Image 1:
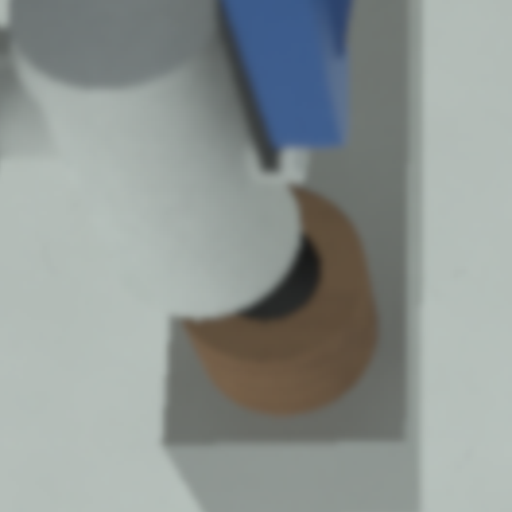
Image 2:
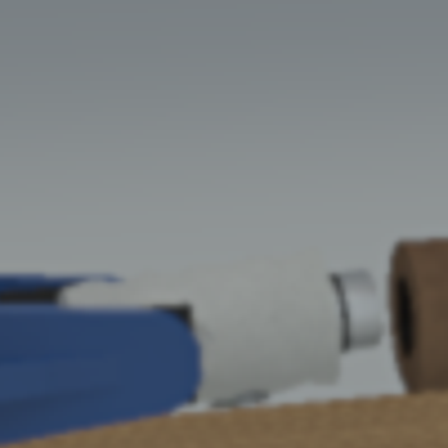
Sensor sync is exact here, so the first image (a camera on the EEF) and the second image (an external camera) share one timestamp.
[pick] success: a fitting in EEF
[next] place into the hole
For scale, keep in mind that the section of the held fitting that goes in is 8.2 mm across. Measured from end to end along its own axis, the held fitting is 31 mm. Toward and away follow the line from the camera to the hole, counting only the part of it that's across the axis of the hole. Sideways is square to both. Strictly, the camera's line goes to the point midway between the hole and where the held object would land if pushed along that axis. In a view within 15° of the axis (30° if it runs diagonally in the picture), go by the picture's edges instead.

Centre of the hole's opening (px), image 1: (267, 271)
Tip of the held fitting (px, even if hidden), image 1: (218, 269)
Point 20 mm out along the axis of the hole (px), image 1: (224, 141)
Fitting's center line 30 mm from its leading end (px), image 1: (122, 15)
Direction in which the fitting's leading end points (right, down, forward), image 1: [0.03, 0.40, 0.92]
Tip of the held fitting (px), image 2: (372, 307)
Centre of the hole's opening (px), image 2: (404, 317)
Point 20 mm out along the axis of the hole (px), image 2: (215, 332)
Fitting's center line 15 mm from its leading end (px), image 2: (230, 330)
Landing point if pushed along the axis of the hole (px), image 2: (410, 304)
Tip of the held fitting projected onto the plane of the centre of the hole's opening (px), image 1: (227, 291)

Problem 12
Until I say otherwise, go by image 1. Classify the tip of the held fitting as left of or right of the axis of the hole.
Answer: Left

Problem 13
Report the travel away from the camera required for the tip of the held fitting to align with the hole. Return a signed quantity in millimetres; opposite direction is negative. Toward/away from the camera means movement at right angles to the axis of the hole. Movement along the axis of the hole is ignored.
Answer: 0.5

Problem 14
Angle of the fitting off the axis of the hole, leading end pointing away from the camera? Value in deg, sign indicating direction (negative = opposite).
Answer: -4

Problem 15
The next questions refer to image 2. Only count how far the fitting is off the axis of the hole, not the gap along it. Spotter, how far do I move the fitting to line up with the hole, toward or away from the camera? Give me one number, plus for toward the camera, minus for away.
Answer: -3.4 mm

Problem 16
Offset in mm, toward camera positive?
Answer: 3.4 mm
